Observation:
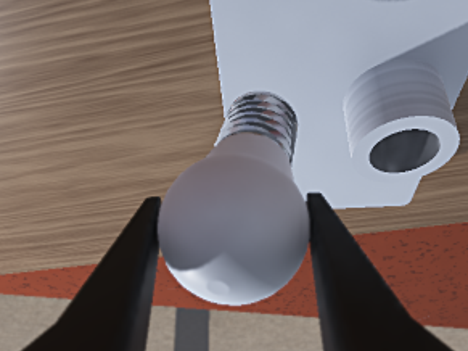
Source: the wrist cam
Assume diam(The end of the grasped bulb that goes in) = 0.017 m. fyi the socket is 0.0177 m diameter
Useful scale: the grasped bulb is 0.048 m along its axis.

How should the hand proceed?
Swing the grasped bulb's back end 7 deg to the right and 16 deg away from the viewer, pivoting on its leading end. Shift the grasped bulb 32 mm to the right and 24 mm away from the viewer. Then push it straight in.

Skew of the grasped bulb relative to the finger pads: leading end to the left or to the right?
right
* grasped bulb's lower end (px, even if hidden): (262, 121)
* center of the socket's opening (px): (404, 152)
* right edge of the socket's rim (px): (440, 146)
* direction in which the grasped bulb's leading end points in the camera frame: [0.19, -0.72, 0.66]
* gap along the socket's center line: 2 mm
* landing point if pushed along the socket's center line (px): (262, 113)
